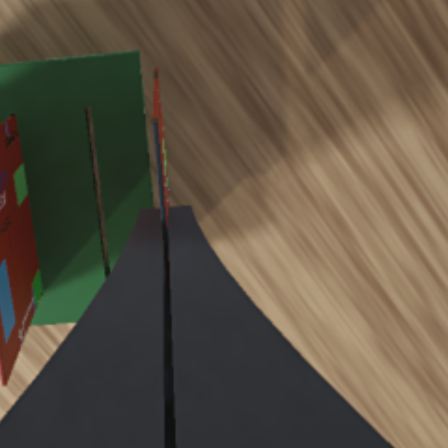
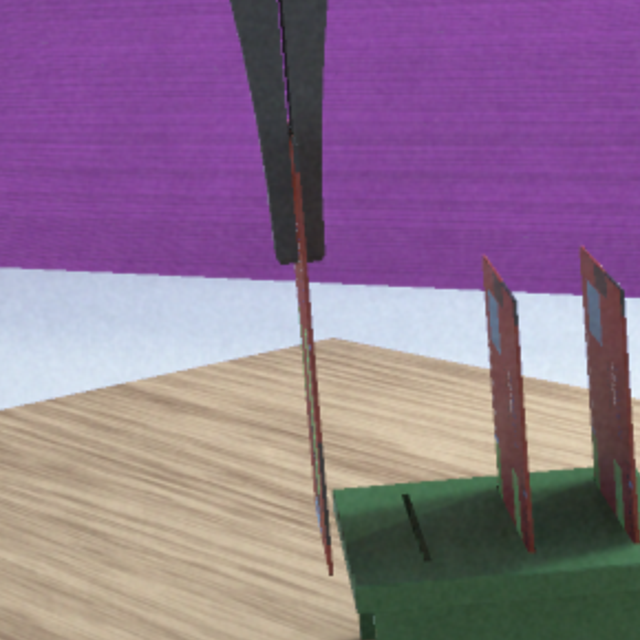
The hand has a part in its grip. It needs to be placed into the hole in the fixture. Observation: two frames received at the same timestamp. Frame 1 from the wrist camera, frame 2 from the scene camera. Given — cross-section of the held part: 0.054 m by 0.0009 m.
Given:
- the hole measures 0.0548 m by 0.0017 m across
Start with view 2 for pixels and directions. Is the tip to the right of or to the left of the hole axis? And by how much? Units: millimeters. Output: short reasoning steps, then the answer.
Tip at (324, 539), hole at (415, 526)
Gap along the axis ≈ 1.3 mm
Pushed straight in, it lands at (324, 546)
Its miss has a component of 92.5 px to the left
Scale that way ≈ 4.82 px/mm
Offset = 92.5 / 4.82 = 19.2 mm
=> Left, 19.2 mm
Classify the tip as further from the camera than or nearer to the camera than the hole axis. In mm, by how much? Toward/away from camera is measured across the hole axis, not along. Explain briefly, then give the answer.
View 2: tip at (324, 539), hole at (415, 526)
View 1: tip at (164, 165), hole at (99, 202)
Let g be the gap along the axis, d the offset away from view 2's camera, and s the offset to the right in view 2
s ≈ -19.2 mm
In view 2 it looks -1.5 mm out along the axis: 0.96 g + 0.27 d = -1.5
In view 1 it looks -14.8 mm out along the axis: 0.29 g + 0.9 d + 0.31 s = -14.8
Solving: g = 1.3 mm, d = -10.3 mm
=> Nearer, 10.3 mm
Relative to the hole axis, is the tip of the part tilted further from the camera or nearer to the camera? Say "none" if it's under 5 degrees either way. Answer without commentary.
none
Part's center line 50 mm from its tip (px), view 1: (167, 221)
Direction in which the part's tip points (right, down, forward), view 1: [0.04, -0.31, 0.95]
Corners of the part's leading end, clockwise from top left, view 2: (315, 508), (319, 508), (333, 574), (328, 574)
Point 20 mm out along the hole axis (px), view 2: (408, 434)
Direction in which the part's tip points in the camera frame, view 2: [0.10, 0.98, 0.19]
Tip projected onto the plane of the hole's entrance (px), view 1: (164, 164)
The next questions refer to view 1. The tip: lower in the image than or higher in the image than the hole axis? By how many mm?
Higher, 11.2 mm
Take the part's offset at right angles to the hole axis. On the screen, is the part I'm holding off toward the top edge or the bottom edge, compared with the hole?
top
